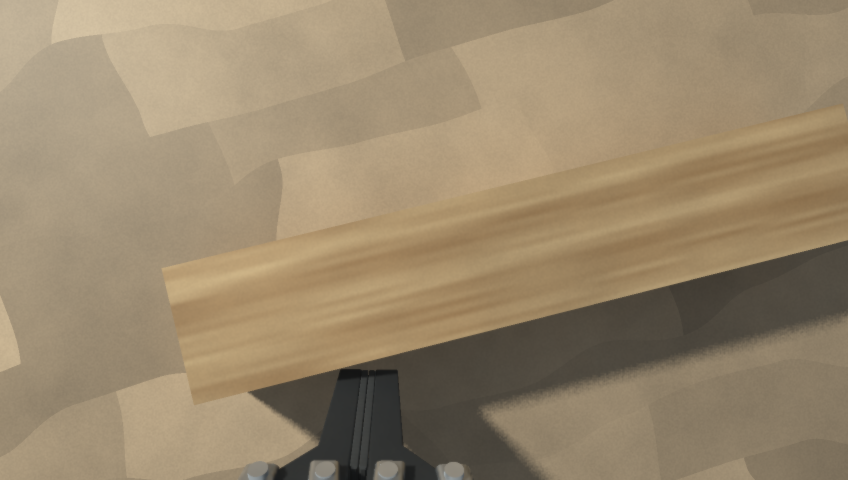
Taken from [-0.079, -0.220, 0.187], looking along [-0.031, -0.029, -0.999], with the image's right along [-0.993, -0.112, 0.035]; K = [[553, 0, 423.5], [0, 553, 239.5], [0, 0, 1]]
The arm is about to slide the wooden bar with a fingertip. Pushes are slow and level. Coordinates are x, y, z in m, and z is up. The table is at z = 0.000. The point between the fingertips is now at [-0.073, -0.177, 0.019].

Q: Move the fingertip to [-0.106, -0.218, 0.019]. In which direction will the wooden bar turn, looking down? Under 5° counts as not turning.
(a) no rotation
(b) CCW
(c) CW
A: c
